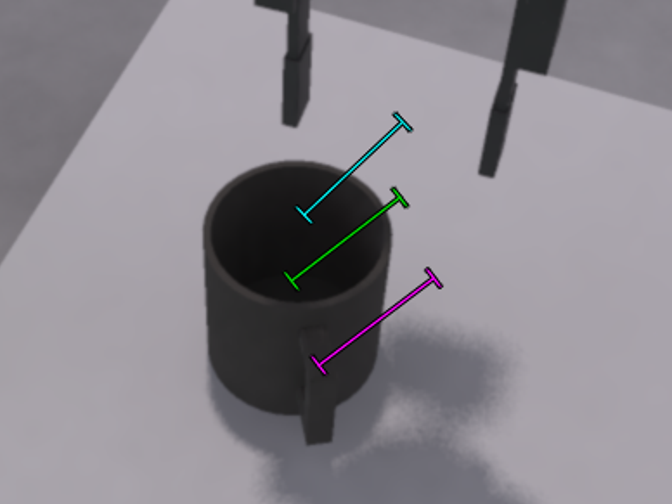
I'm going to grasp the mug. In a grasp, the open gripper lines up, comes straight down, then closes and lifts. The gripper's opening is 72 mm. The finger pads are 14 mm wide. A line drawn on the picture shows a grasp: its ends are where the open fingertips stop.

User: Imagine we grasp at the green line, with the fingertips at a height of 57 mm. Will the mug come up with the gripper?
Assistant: Yes
